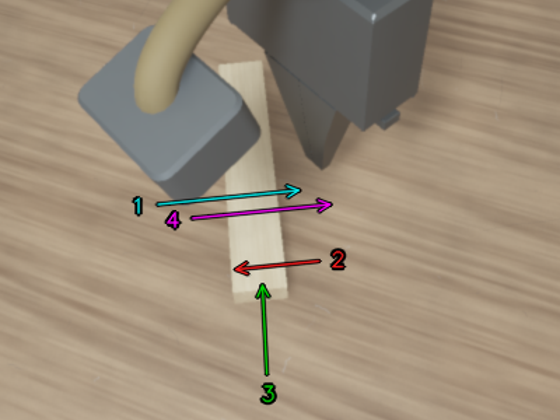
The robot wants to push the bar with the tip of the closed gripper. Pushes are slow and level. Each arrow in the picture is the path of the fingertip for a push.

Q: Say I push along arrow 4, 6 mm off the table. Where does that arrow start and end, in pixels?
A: From (192, 218) to (329, 204)

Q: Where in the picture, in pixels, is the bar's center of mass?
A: (249, 170)

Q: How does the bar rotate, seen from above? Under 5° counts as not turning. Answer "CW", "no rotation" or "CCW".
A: CCW
